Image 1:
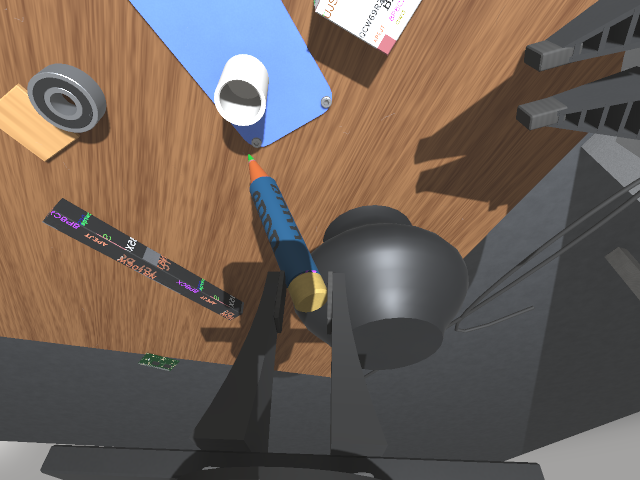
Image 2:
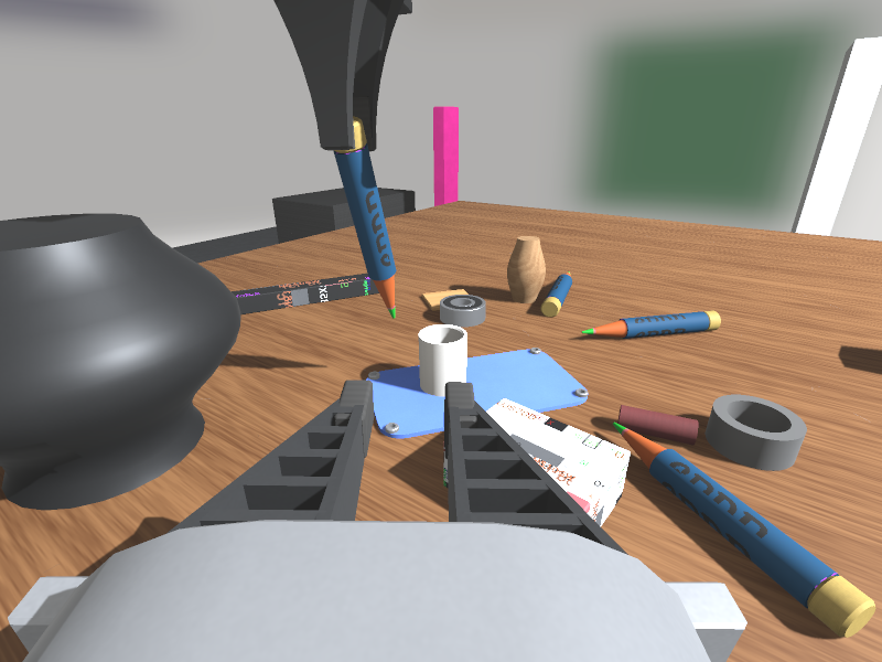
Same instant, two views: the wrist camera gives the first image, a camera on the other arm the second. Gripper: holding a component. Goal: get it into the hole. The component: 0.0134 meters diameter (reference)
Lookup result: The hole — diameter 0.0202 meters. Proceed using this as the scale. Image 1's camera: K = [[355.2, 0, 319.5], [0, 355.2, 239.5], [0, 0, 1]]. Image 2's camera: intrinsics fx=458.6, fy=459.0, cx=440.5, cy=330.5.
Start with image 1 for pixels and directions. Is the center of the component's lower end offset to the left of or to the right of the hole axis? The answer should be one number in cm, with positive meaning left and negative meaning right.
-0.96
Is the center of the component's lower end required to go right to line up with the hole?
no
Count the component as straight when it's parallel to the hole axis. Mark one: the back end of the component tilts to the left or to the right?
right
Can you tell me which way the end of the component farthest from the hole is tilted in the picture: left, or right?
Right
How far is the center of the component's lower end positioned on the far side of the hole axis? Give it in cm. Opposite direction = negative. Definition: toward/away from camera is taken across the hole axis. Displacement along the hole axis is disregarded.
2.37
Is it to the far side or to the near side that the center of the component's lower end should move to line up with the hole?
near side
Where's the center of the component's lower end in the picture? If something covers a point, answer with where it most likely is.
(249, 155)
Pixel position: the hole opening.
(240, 102)
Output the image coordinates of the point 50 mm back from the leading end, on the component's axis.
(276, 217)
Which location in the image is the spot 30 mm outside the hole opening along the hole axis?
(232, 132)
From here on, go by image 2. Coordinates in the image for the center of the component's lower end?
(393, 317)
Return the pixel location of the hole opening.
(442, 333)
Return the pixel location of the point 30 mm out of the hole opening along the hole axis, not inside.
(442, 277)
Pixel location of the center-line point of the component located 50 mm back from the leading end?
(372, 232)
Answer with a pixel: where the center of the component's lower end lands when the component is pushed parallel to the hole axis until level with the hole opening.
(394, 330)
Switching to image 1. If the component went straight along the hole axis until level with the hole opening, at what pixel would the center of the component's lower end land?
(250, 148)
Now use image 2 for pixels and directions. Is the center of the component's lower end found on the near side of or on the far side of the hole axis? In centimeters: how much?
far side, 0.59 cm
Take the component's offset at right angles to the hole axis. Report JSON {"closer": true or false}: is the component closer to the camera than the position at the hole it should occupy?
{"closer": false}
